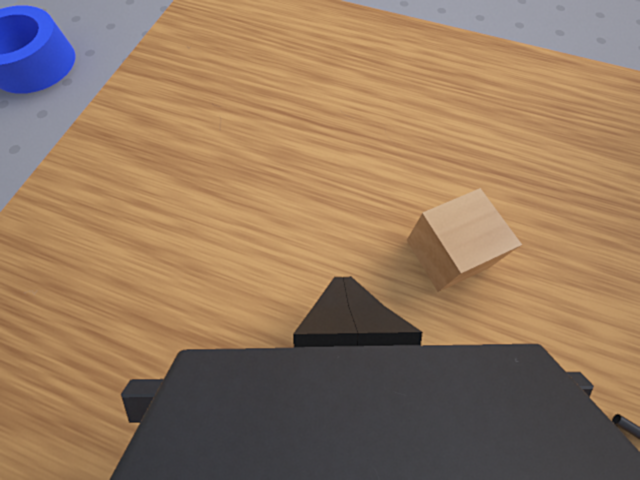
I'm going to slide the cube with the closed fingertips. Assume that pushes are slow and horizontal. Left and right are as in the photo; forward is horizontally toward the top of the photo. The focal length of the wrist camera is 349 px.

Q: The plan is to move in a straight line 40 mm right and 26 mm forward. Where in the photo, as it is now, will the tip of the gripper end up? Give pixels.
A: (435, 235)

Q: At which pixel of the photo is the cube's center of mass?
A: (458, 242)

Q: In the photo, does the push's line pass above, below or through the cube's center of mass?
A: Above it

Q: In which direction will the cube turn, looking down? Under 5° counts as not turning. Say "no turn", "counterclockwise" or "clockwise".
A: clockwise

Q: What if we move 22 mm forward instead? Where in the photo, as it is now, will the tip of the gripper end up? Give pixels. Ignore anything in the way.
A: (341, 242)
